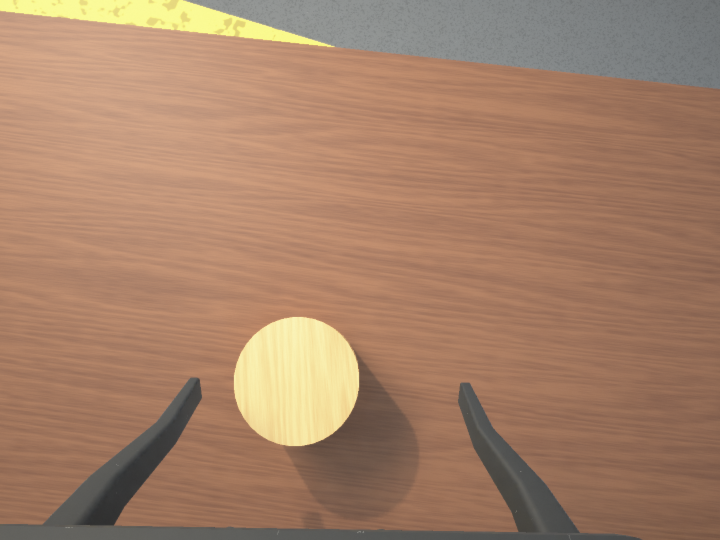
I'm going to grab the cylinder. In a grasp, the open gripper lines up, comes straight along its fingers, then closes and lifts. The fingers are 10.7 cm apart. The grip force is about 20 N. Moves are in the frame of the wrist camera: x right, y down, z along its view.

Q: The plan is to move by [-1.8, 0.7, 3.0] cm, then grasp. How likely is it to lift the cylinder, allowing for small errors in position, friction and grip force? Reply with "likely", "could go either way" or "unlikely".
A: likely

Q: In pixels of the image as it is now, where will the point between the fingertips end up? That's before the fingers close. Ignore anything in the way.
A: [298, 387]

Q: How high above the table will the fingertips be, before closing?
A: 1.9 cm

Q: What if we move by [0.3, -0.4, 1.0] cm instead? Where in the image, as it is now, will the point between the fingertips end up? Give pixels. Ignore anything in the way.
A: [338, 374]

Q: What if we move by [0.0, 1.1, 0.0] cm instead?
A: [330, 417]

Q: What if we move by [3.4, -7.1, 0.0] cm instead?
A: [413, 218]

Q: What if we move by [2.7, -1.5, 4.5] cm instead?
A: [387, 337]

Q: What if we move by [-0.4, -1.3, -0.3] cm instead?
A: [319, 360]

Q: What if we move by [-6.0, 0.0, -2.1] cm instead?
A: [162, 407]

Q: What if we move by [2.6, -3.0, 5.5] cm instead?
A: [385, 307]
